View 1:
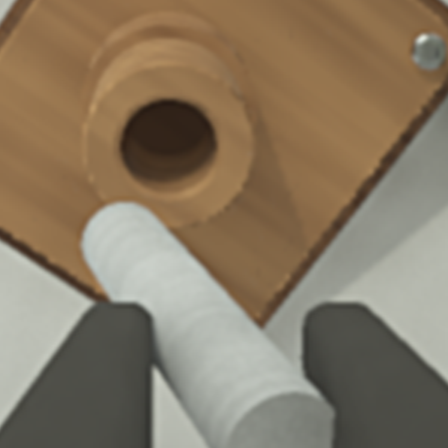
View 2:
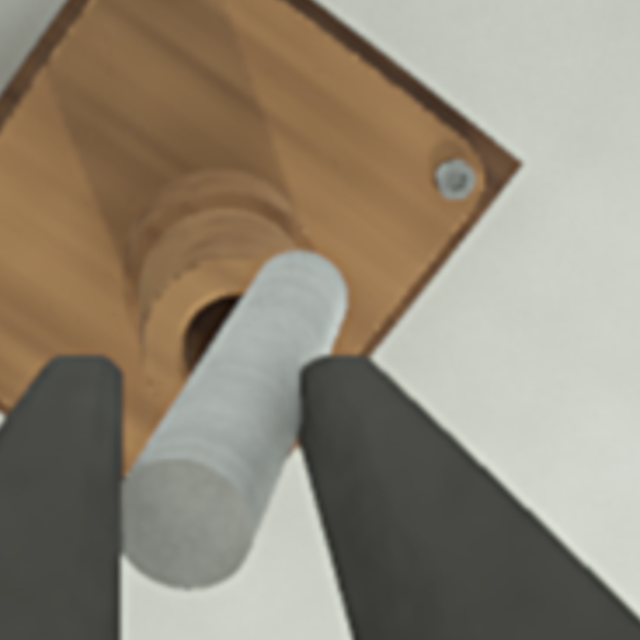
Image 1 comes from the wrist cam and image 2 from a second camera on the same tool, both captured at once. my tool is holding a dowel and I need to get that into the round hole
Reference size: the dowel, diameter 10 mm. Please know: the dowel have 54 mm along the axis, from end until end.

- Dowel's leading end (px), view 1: (122, 242)
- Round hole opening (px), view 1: (168, 147)
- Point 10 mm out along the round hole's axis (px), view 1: (169, 166)
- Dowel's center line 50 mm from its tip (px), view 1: (264, 424)
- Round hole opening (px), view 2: (236, 348)
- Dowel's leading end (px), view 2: (300, 296)
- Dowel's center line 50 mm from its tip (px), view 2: (195, 498)
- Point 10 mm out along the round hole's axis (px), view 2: (243, 378)
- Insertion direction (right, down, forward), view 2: [0.00, -0.36, 0.93]
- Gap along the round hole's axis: 1.0 cm
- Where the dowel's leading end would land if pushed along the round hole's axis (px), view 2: (288, 270)
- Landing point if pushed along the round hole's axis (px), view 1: (125, 217)
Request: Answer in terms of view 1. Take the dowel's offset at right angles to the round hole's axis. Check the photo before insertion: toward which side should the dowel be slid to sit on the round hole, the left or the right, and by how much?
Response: The right, 5 mm
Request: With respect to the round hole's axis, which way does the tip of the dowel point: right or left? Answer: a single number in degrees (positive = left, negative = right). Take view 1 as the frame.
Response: 15
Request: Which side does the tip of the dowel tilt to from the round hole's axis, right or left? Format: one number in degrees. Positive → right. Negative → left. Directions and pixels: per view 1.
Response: -15
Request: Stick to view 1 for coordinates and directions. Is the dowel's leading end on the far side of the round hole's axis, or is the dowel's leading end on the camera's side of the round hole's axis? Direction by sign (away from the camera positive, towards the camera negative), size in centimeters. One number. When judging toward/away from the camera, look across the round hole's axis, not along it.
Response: 1.0
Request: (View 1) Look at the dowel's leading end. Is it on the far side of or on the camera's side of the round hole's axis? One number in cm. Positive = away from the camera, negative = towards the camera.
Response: 1.0
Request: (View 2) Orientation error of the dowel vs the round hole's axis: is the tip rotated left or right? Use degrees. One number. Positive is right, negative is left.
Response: 15
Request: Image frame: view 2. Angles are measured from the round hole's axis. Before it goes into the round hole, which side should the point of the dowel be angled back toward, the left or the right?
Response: It should be angled back toward the left.
